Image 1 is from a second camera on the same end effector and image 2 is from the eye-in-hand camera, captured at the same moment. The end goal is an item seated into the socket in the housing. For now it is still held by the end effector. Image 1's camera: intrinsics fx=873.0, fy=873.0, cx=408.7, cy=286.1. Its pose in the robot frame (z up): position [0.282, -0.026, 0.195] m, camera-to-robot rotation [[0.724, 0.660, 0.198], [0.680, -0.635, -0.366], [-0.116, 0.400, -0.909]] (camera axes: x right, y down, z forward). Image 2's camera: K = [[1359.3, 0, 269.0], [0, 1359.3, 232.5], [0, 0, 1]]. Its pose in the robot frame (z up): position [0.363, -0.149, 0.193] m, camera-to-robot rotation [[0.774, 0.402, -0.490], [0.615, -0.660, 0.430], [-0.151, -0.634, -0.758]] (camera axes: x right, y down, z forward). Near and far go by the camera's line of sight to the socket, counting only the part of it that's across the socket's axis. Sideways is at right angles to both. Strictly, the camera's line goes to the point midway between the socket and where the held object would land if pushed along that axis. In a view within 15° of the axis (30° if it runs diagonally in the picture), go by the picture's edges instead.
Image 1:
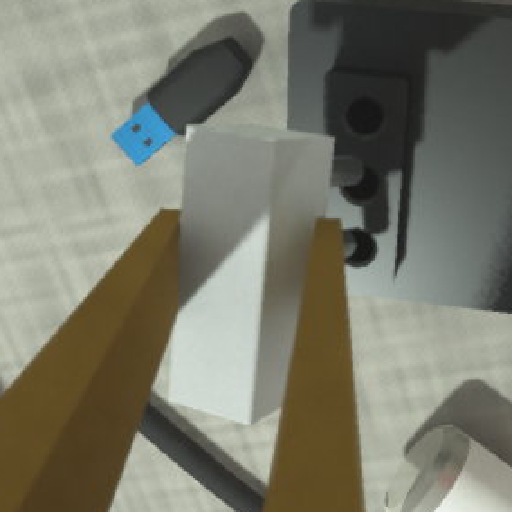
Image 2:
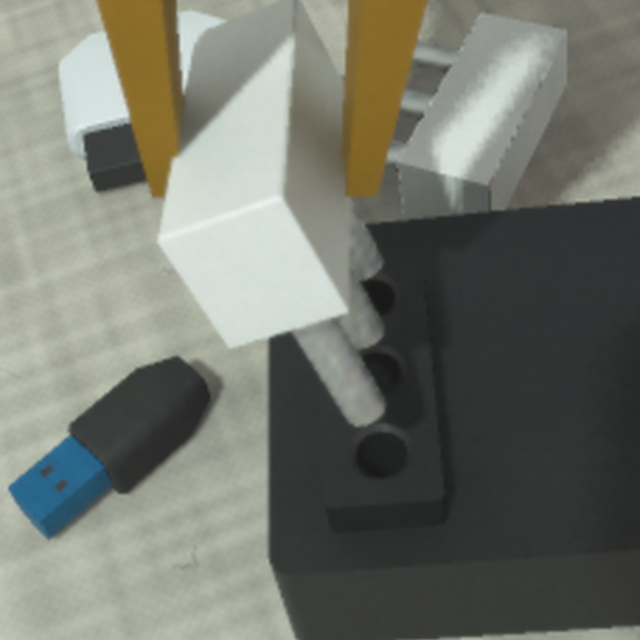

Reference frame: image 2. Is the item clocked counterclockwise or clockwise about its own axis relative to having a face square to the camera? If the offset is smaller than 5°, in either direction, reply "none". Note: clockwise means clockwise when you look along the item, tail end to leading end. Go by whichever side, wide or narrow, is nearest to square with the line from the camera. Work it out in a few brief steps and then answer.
Across its leading end, its midline runs from (349, 338) to (383, 328)
Square to the camera, that would run from (350, 343) to (381, 324)
So it's rolled about 20° clockwise
Answer: clockwise
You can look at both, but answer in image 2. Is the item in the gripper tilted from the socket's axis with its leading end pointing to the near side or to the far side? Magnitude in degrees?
near side, 13°
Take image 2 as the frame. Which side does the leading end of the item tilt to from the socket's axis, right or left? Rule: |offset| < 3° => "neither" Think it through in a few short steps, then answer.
Leading end at (366, 333)
30 mm back along its center line: (254, 142)
If it were straight, that would be at (337, 160)
The difference has a component of 80.4 px left
At about 9.76 px/mm, that's 80.4 / 9.76 = 8.2 mm
Its tail end leans asin(8.2 / 30) = 16° that way, so its leading end points right
Answer: right
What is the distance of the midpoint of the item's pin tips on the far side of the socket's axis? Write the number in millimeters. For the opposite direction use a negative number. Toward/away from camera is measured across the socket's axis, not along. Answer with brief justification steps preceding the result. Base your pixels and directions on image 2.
Image 2: leading end at (366, 333), socket at (375, 369)
Image 1: leading end at (342, 243), socket at (360, 184)
Let g be the gap along the axis, d the offset away from image 2's camera, and s the offset to the right in image 2
s ≈ -0.4 mm
In image 2 it looks 4.3 mm out along the axis: 0.56 g + 0.83 d = 4.3
In image 1 it looks 9.7 mm out along the axis: 0.34 g - 0.82 d - 0.47 s = 9.7
Solving: g = 15.4 mm, d = -5.2 mm
Answer: -5.2
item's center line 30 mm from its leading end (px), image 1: (240, 271)
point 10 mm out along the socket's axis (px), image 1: (350, 202)
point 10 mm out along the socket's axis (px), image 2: (368, 324)
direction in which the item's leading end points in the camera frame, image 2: [0.43, 0.71, 0.56]
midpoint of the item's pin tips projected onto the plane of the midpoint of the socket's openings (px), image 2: (377, 404)
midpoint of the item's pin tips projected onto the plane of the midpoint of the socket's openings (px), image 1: (358, 213)
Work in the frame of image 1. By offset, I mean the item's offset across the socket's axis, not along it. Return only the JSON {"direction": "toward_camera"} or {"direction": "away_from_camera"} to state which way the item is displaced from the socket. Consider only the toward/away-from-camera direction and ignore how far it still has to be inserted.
{"direction": "away_from_camera"}
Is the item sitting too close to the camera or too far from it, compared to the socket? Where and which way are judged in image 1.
Too far
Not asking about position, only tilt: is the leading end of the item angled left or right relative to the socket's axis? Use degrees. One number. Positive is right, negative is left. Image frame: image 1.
20
